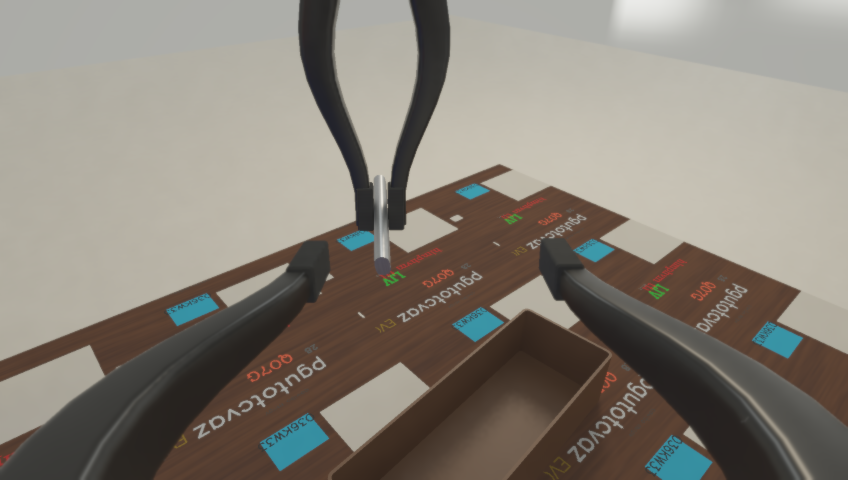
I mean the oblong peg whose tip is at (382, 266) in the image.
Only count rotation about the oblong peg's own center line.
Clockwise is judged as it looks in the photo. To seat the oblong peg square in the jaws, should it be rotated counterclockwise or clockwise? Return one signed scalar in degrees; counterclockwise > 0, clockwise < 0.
-10
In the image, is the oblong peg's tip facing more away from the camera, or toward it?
toward
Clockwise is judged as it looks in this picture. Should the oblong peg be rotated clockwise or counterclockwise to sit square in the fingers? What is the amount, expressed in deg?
clockwise, 10 degrees
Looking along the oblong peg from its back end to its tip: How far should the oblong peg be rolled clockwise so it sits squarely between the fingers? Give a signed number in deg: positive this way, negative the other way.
-10
